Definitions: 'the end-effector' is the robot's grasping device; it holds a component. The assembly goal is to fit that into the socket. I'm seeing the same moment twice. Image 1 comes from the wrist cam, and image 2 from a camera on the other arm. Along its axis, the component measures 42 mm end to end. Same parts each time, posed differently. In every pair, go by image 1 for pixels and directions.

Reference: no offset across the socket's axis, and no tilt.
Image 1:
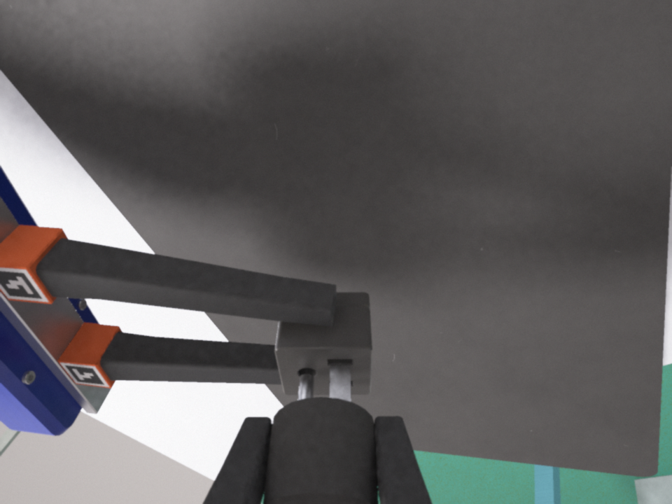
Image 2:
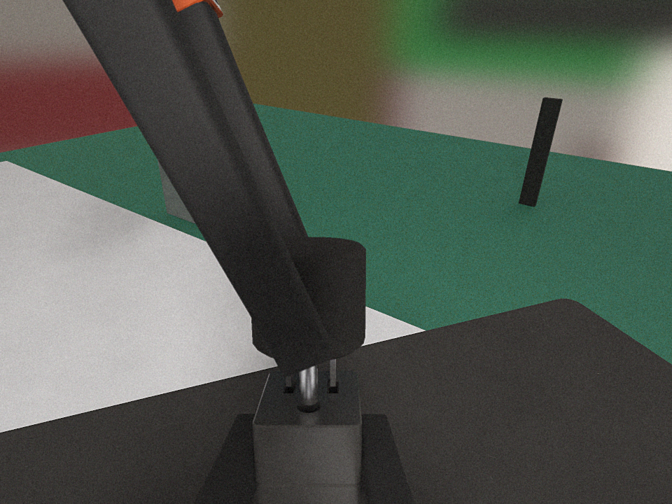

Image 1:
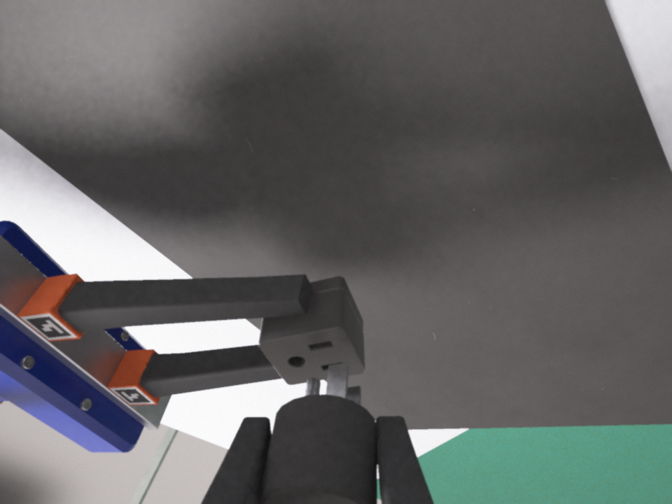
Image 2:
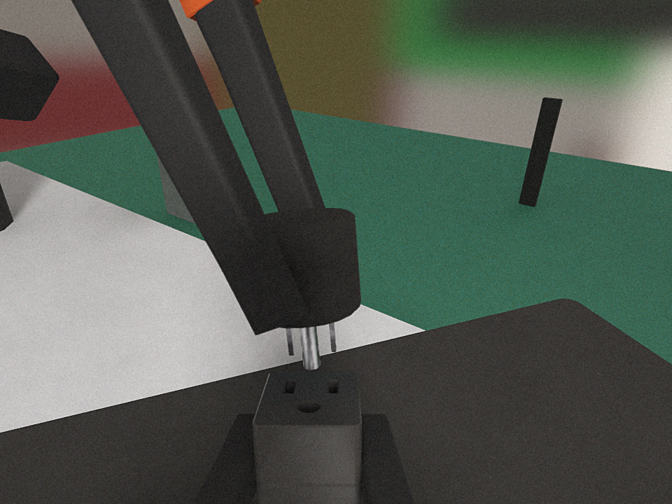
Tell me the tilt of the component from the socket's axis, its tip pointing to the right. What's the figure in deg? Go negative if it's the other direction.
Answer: +4
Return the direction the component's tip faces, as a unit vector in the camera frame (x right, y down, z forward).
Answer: [0.08, -0.64, 0.77]
